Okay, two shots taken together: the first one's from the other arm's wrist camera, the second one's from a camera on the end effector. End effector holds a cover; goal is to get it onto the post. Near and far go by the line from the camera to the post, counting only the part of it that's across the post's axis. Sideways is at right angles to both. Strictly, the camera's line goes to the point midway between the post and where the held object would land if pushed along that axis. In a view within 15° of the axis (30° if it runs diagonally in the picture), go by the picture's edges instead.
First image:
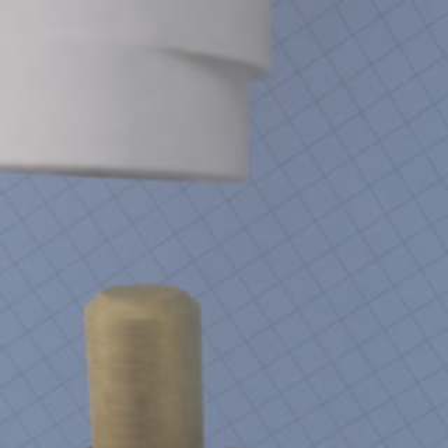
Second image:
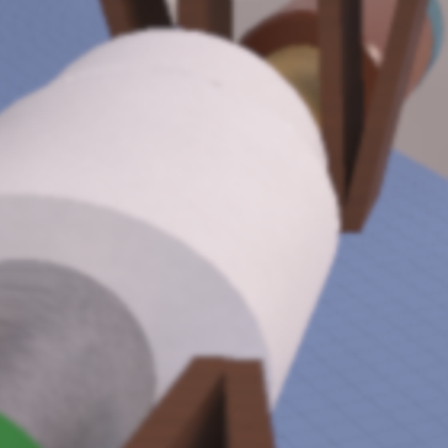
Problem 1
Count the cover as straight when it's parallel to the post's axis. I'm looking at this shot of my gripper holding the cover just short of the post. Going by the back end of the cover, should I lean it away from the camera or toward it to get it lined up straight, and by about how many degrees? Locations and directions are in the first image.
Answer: Toward the camera, 6°
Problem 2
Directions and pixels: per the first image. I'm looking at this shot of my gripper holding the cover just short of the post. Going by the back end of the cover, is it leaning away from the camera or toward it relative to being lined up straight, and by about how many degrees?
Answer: Away from the camera, 6°
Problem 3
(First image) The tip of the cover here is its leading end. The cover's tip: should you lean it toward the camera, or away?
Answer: away
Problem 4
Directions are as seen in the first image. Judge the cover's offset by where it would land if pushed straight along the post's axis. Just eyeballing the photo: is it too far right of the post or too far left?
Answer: It's too far left.
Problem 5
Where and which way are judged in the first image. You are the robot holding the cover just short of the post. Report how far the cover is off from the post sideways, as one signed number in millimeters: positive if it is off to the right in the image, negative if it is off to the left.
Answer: -1 mm
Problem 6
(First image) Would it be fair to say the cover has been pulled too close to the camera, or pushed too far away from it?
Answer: pulled
